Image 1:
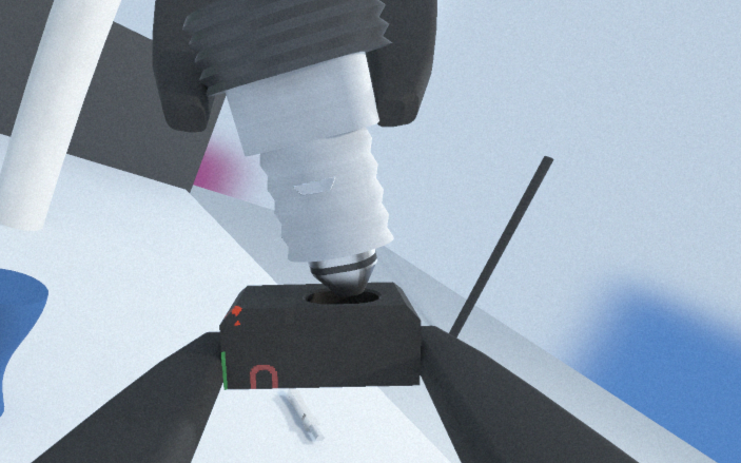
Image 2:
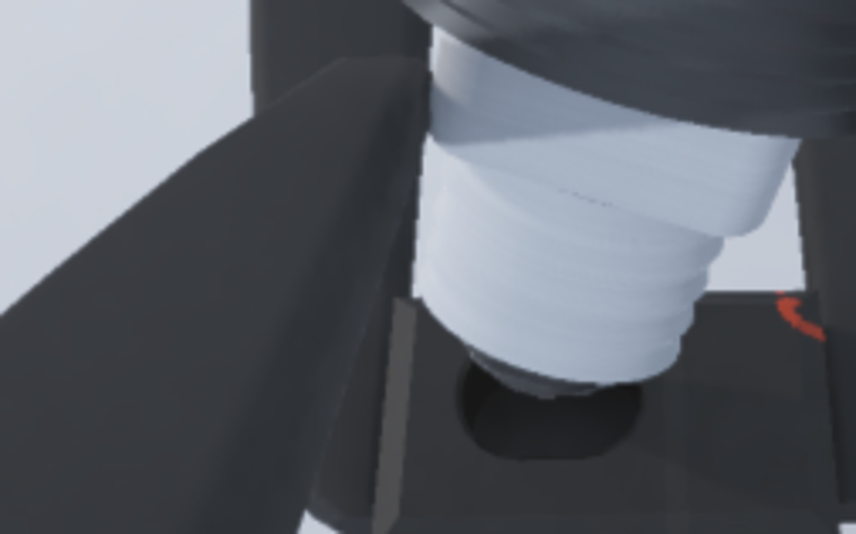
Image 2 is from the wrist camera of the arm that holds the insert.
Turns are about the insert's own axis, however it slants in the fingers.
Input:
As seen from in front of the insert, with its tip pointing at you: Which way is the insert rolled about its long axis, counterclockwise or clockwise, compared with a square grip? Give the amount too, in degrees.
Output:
12° counterclockwise

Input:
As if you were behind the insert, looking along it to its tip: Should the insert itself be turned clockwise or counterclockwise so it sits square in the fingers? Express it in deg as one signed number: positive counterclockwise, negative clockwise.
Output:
12

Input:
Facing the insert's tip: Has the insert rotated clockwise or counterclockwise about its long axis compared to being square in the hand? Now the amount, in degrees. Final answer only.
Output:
12° counterclockwise

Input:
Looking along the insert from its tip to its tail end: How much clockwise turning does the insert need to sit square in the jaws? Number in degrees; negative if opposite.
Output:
12
